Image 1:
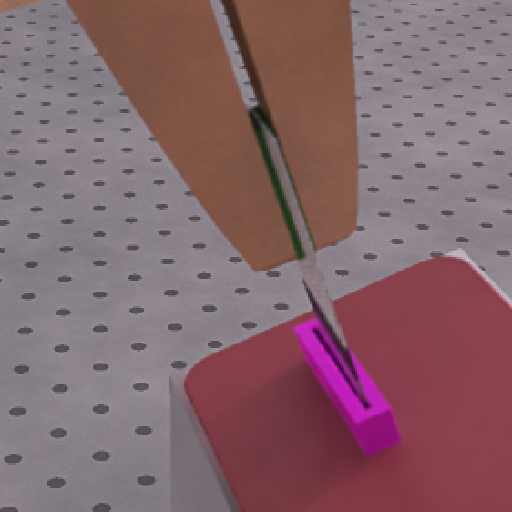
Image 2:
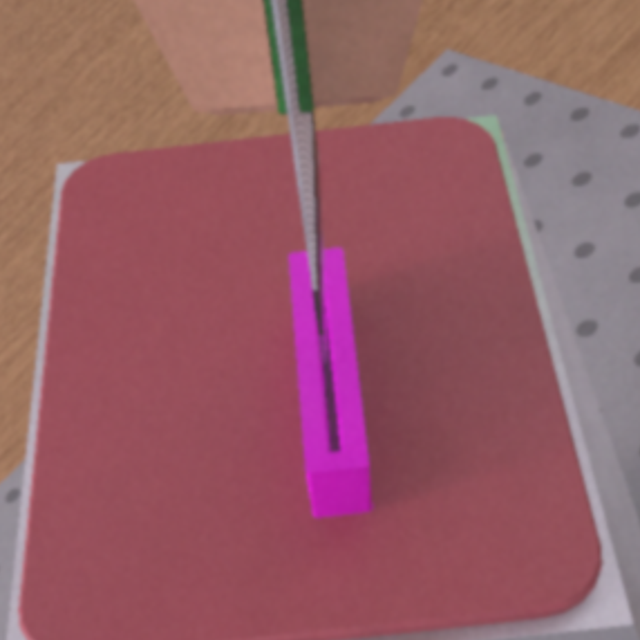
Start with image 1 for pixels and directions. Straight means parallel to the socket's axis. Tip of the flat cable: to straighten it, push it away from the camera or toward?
Away
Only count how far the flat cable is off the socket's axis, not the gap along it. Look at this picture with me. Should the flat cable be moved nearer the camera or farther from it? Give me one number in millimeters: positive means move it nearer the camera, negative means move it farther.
-7.2 mm
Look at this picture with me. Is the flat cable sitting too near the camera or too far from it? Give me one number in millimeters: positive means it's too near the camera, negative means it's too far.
+7.2 mm
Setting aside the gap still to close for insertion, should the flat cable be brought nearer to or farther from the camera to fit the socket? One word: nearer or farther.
farther
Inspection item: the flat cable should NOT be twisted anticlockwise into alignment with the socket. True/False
False
